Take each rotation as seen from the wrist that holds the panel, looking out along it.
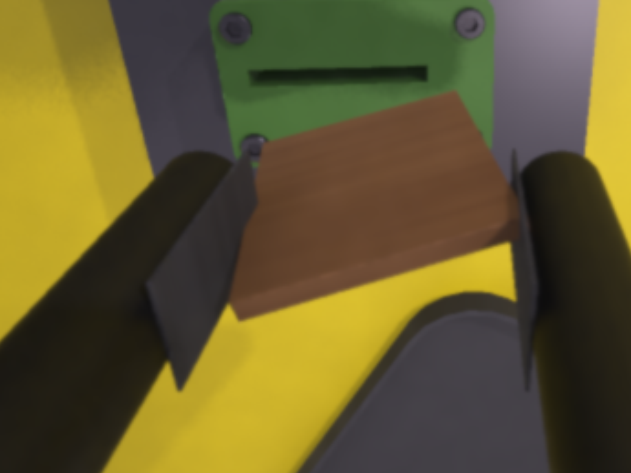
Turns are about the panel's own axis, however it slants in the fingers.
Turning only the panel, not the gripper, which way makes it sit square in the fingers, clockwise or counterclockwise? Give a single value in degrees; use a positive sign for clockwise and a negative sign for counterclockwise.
12.3

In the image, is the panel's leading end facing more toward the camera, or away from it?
Away

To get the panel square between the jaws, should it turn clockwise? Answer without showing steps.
Yes
